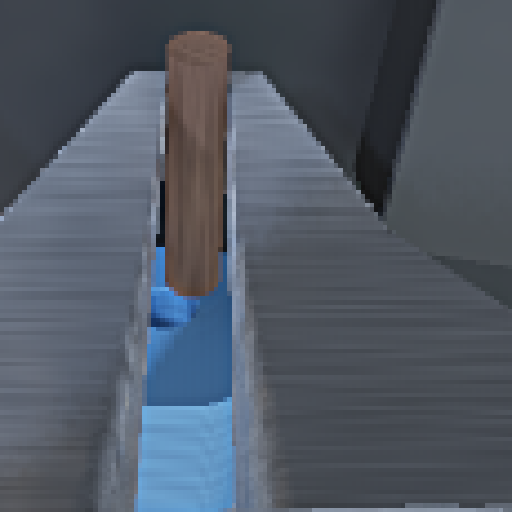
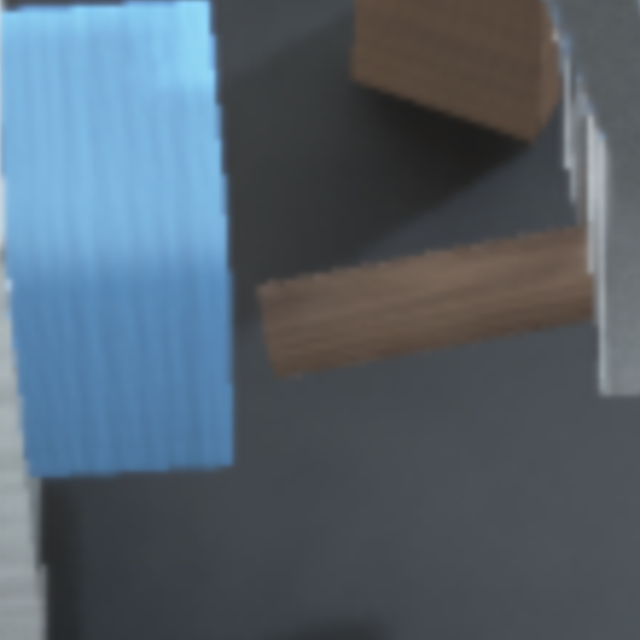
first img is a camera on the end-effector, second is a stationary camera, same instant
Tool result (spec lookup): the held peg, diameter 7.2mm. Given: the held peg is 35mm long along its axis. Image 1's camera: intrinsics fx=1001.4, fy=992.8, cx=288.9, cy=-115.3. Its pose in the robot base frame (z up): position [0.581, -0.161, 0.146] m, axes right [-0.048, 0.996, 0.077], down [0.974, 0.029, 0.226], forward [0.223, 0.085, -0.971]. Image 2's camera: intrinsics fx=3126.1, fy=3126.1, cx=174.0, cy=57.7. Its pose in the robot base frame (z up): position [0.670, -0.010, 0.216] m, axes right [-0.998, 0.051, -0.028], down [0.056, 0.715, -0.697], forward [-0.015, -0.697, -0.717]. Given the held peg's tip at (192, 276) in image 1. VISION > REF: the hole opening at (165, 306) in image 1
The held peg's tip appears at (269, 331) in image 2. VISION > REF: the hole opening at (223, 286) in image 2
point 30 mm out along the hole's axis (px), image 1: (170, 92)
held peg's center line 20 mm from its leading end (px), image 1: (195, 153)
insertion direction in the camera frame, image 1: [-0.05, 0.97, 0.22]
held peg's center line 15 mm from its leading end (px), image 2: (462, 295)
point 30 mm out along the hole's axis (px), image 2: (612, 264)
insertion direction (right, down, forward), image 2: [-1.00, 0.06, -0.02]
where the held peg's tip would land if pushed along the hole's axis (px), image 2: (226, 334)
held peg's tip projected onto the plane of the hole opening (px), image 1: (191, 298)

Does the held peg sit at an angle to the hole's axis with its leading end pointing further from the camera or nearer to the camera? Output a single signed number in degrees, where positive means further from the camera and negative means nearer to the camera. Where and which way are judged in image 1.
11

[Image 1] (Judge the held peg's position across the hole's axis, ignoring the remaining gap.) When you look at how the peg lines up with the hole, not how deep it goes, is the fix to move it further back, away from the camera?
No

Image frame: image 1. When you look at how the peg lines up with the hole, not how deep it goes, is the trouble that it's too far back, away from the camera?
Yes

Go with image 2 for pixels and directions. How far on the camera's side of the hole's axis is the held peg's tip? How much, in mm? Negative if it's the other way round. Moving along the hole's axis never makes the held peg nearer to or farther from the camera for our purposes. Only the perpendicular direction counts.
0.9

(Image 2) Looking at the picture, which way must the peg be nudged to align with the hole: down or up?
Up
